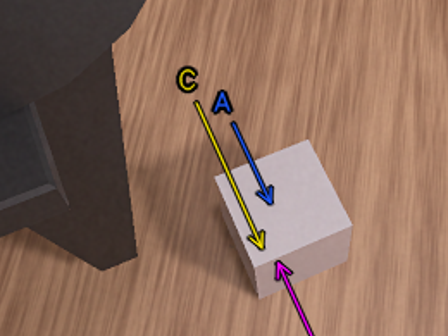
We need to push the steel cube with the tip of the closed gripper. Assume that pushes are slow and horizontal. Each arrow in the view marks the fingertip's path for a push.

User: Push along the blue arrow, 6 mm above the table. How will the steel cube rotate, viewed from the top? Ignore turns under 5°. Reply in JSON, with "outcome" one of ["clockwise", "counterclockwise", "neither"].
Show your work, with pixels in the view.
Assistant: The push goes from (233, 123) to (270, 202).
In the view, it goes mostly down.
The center of mass is at (283, 220). Projected to the push's height, it's at (283, 229).
The push's line passes through the center of mass.
Pushing down, through the center of mass, slides it with almost no turn.
Answer: {"outcome": "neither"}
